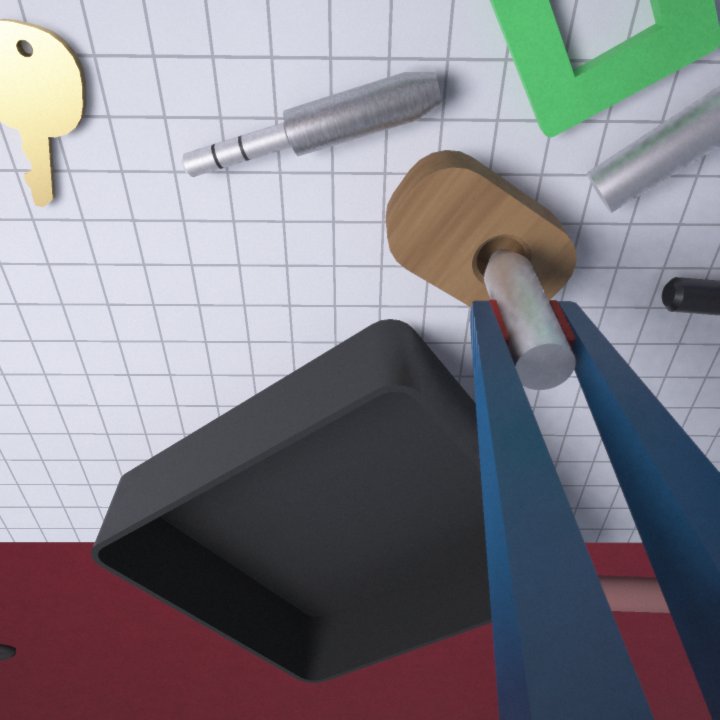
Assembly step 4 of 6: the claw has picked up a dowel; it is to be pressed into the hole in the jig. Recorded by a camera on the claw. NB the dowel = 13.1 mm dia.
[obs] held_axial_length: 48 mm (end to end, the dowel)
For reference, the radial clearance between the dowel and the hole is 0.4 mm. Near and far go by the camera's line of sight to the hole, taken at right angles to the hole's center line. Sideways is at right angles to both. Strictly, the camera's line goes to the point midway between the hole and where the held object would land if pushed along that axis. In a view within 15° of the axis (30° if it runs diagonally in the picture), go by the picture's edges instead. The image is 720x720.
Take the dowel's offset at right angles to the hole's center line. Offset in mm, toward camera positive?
0.8 mm
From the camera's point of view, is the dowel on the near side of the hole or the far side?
The near side.
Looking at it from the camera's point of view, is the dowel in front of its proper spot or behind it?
front
